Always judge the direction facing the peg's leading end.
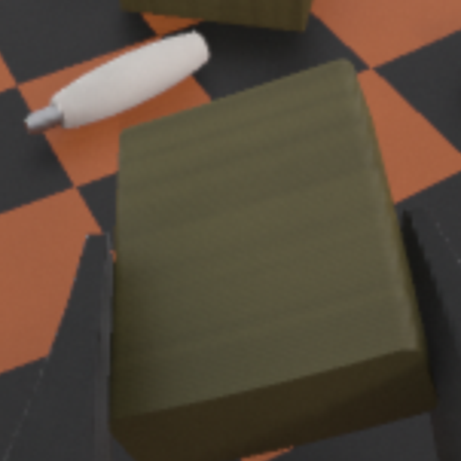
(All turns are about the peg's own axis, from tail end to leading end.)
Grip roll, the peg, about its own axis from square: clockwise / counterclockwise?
clockwise
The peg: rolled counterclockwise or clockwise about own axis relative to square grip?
clockwise
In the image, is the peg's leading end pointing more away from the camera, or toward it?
away
